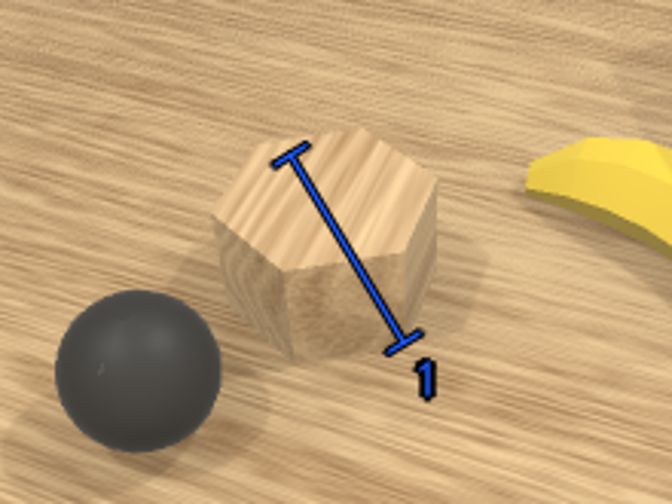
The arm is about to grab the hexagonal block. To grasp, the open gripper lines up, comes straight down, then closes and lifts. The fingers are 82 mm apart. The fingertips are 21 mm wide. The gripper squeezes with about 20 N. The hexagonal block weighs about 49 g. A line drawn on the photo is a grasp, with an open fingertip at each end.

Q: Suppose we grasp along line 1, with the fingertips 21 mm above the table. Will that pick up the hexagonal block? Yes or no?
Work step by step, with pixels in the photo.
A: Open fingertips: (290, 155) and (403, 342)
Way in: clear.
The fingers overlap it by 13 mm from their tips.
Width at the pads: 56 mm
Once gripped, the pads press on it about 5° from head-on.
Weight: about 49 g
Center of mass: (329, 243), 2 mm horizontally from the middle of where it's gripped
The pads can hold that.
Answer: Yes
